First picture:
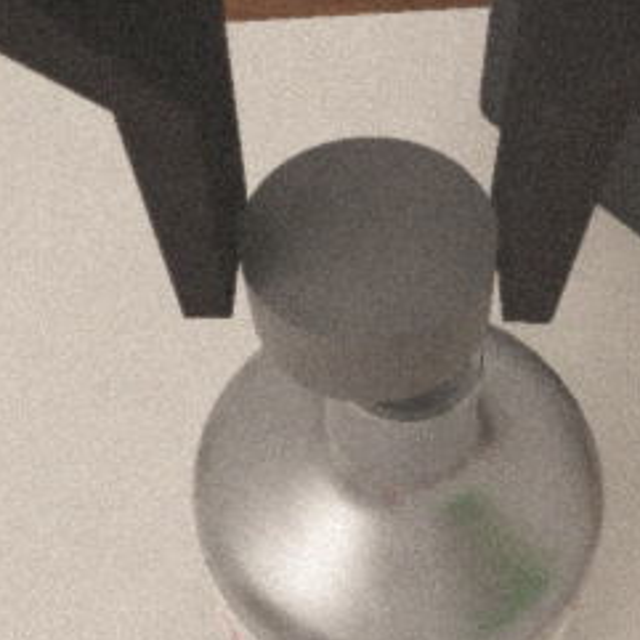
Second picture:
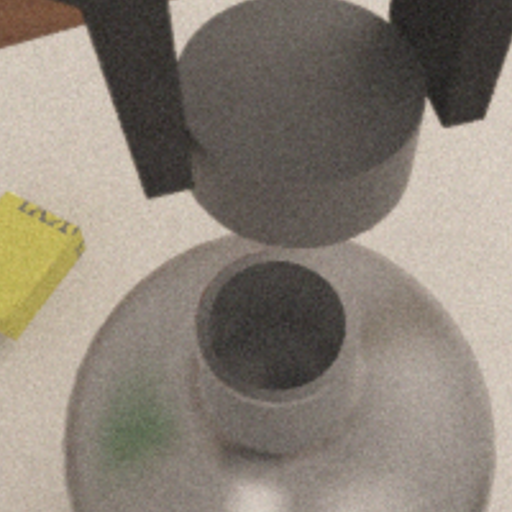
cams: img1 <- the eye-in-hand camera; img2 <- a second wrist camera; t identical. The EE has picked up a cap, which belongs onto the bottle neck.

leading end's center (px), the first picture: [370, 297]
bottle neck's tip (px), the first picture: [405, 354]
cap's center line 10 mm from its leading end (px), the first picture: [367, 243]
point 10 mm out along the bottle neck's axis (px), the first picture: [408, 312]
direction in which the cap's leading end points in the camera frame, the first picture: [0.05, 0.64, 0.77]
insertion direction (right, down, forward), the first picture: [0.01, 0.66, 0.75]
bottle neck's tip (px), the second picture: [277, 322]
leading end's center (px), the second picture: [296, 148]
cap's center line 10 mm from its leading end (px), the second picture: [299, 92]
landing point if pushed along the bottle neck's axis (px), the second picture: [294, 255]
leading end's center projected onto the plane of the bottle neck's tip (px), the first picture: [368, 410]

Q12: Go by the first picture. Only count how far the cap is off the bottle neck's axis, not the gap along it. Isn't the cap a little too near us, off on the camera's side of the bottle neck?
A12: Yes

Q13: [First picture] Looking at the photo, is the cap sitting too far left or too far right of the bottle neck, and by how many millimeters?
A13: Too far left, 5 mm

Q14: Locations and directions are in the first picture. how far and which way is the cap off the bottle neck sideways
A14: 5 mm left
